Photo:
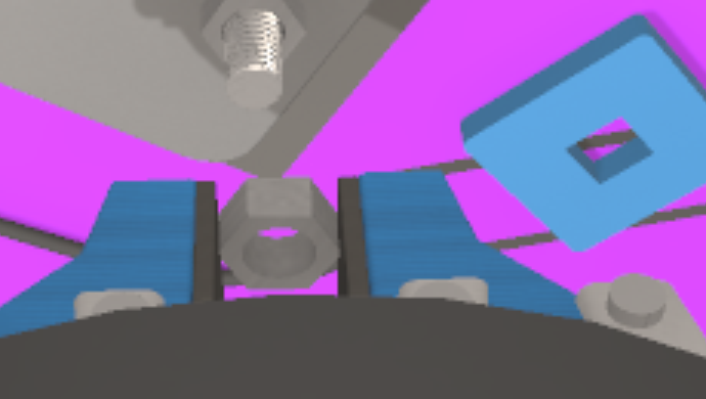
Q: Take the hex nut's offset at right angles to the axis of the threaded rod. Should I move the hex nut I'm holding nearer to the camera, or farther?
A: I should move it farther.
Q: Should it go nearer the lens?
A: No
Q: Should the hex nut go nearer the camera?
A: No
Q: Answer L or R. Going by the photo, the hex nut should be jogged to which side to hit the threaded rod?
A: L
